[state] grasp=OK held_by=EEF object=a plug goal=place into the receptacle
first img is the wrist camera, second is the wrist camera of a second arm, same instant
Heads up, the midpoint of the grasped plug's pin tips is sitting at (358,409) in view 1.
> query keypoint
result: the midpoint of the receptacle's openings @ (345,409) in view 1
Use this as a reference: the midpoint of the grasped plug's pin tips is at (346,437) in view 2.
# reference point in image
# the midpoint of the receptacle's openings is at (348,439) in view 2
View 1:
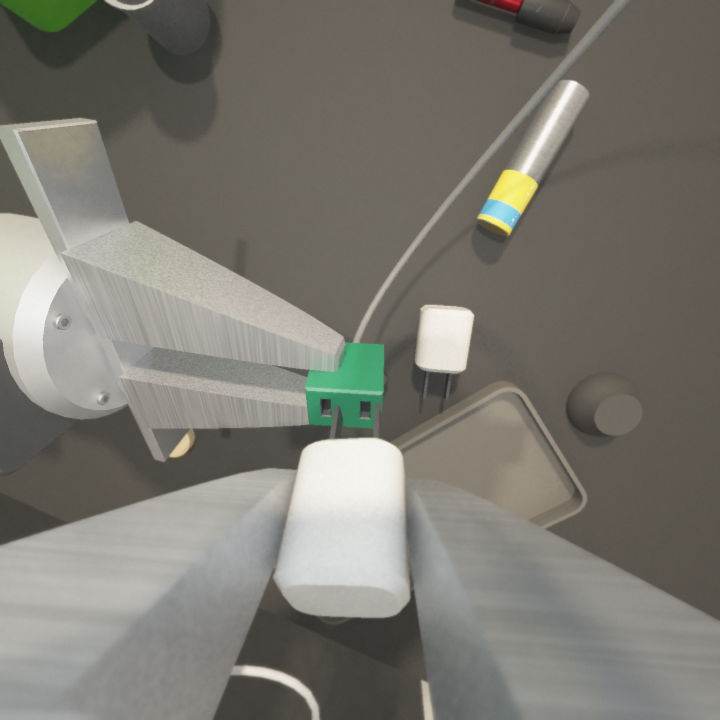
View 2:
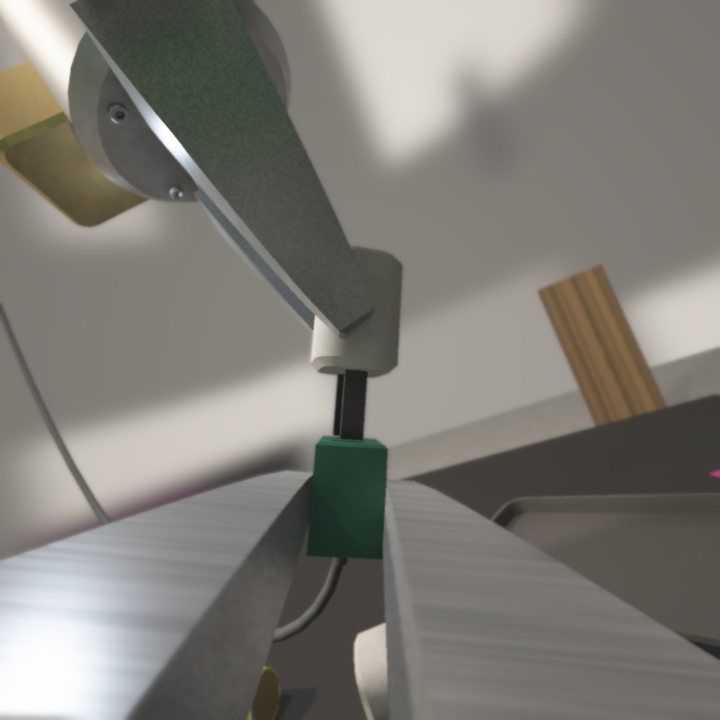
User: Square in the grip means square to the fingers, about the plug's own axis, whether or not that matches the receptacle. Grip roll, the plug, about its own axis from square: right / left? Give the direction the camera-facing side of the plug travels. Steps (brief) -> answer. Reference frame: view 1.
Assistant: Across its tip, its midline runs from (336,411) to (380,408)
Square in the fingers, that would run from (336,408) to (380,411)
So it's rolled about 10° left
Answer: left
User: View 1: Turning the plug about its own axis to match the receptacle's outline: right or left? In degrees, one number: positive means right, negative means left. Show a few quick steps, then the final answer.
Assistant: Across its tip, its midline runs from (336,411) to (380,408)
Matched to the receptacle, that would run from (336,408) to (380,411)
So it's rolled about 10° left
Answer: 10
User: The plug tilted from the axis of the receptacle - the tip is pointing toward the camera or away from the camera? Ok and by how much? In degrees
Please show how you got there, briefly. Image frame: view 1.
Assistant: Tip at (358,409)
50 mm back along its center line: (342,588)
If it were straight, that would be at (342,587)
The difference has a component of 0.8 px away from the camera
At about 1.74 px/mm, that's 0.8 / 1.74 = 0.5 mm
Its tail end leans asin(0.5 / 50) = 1° that way, so its tip points toward the camera
Answer: 1° toward
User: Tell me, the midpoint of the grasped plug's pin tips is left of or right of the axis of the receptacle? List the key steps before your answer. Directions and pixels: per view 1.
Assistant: Tip at (358,409), receptacle at (345,409)
Gap along the axis ≈ 0.2 mm
Pushed straight in, it lands at (358,409)
Its miss has a component of 13.0 px right
Scale that way ≈ 3.12 px/mm
Offset = 13.0 / 3.12 = 4.2 mm
Answer: right
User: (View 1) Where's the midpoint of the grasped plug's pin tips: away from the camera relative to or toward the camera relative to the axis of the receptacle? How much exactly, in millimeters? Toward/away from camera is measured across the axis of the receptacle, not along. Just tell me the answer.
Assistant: 0.6 mm toward
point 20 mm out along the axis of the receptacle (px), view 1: (338,462)
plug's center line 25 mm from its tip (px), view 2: (353,351)
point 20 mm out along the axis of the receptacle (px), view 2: (352,367)
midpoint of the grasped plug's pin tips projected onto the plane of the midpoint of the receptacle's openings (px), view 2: (346,438)
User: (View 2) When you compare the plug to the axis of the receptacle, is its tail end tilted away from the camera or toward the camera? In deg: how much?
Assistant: 0°
